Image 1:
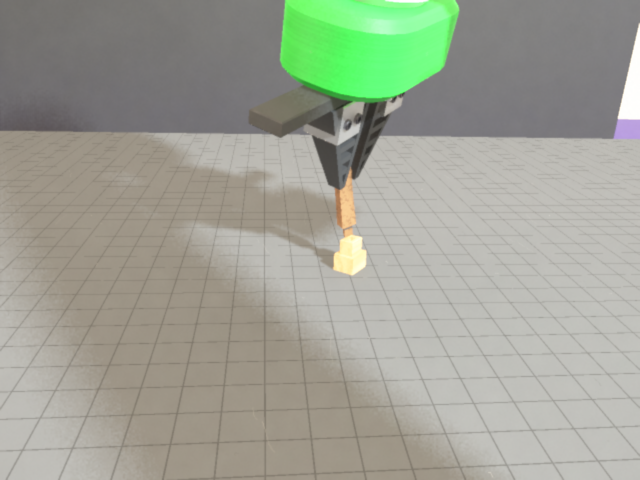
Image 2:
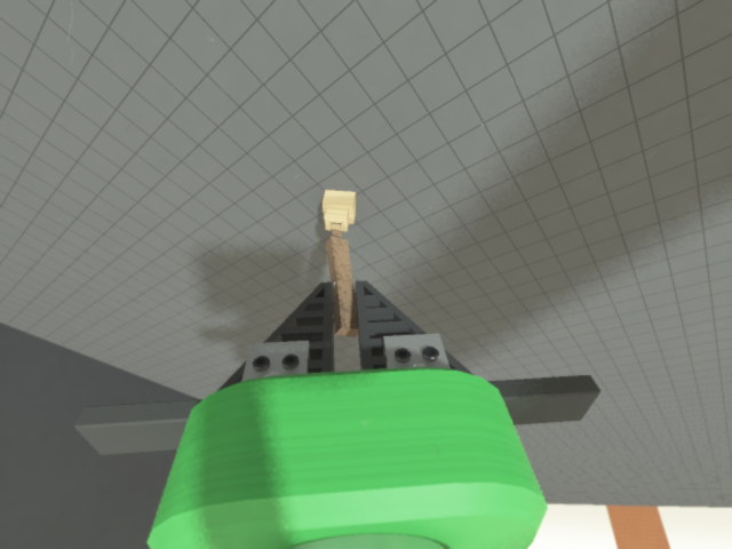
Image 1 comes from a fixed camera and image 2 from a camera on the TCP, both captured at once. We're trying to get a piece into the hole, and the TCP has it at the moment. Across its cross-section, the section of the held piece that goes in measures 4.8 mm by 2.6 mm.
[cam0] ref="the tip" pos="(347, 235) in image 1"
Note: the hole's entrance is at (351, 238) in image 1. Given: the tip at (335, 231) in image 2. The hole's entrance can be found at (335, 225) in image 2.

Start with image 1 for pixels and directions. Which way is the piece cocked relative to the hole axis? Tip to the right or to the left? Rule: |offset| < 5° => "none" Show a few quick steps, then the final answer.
Tip at (347, 235)
20 mm back along its center line: (344, 201)
If it were straight, that would be at (349, 197)
The difference has a component of 4.7 px to the left
At about 2.02 px/mm, that's 4.7 / 2.02 = 2.3 mm
Its rear end leans asin(2.3 / 20) = 7° that way, so its tip points to the right
Answer: Right
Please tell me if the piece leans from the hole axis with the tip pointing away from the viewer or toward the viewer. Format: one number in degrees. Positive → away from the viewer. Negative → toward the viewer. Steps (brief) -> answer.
If it were straight, the piece would be seen about 69° from end-on
It's seen about 57° from end-on
Its rear end leans 69 - 57 = 12° toward the viewer, so its tip points away from the viewer
Answer: 12
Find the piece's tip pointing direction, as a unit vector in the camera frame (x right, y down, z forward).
[0.10, 0.83, 0.55]
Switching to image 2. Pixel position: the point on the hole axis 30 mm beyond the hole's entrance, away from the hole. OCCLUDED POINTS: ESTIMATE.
(323, 279)
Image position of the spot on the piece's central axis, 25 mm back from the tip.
(341, 275)
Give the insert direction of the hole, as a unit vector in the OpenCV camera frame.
[0.10, -0.78, 0.61]
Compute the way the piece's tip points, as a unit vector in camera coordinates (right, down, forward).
[-0.14, -0.78, 0.61]
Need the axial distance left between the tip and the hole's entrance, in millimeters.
1.3
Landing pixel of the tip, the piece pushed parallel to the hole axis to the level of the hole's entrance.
(335, 229)
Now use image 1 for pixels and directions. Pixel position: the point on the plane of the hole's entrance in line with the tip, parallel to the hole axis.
(347, 237)
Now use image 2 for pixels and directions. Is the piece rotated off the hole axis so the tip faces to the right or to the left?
Left
